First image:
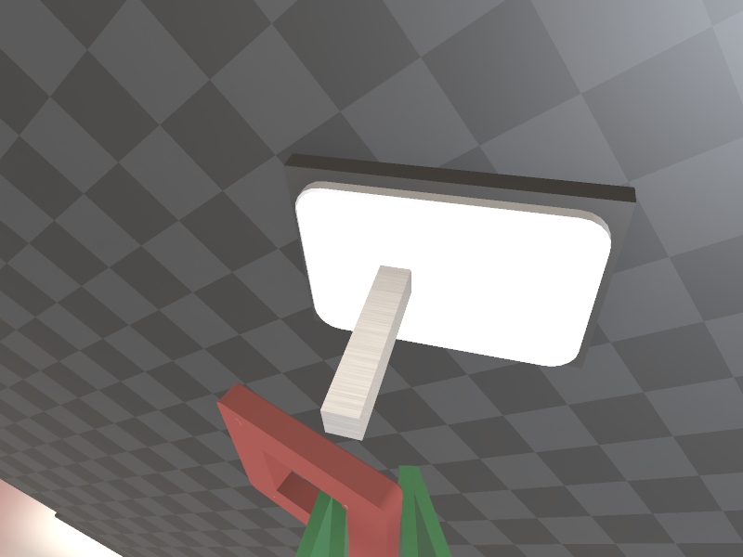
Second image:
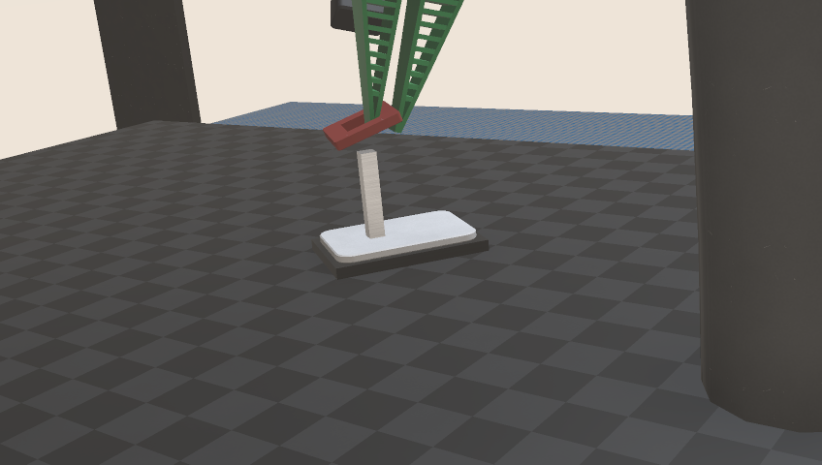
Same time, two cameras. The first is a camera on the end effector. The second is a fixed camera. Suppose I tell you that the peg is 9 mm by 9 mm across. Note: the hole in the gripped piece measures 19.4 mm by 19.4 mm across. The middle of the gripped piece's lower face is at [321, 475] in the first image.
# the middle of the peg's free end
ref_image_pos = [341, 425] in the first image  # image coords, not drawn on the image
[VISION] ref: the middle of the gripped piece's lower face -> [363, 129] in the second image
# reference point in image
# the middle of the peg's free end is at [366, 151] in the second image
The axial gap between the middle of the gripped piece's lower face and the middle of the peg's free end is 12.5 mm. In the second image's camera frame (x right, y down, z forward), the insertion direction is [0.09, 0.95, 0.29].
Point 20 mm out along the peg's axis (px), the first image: [309, 512]
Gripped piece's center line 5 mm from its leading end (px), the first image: [306, 495]
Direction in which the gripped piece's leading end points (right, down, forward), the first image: [0.55, -0.60, 0.58]
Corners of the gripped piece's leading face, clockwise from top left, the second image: [325, 137], [386, 108], [403, 120], [338, 151]
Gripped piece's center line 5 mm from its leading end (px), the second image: [360, 121]
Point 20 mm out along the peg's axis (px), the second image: [362, 116]
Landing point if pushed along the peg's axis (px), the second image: [365, 151]
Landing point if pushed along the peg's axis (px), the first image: [341, 423]
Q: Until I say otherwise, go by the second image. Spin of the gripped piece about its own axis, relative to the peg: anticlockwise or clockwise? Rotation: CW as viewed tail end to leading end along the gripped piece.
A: Clockwise
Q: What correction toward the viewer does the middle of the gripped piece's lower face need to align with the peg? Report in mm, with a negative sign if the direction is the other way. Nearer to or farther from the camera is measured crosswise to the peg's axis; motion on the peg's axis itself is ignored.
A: +0.9
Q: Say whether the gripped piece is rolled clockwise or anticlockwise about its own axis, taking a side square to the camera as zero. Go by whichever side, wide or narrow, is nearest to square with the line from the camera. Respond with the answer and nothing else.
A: Anticlockwise
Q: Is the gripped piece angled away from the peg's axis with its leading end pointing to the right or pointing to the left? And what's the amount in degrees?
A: Right, 17°
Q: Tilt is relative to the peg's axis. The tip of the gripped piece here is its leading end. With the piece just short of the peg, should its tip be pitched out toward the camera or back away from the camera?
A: Out toward the camera
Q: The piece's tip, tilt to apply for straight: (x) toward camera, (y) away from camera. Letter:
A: x
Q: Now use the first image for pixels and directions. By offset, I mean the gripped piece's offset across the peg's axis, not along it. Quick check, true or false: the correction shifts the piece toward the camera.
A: False
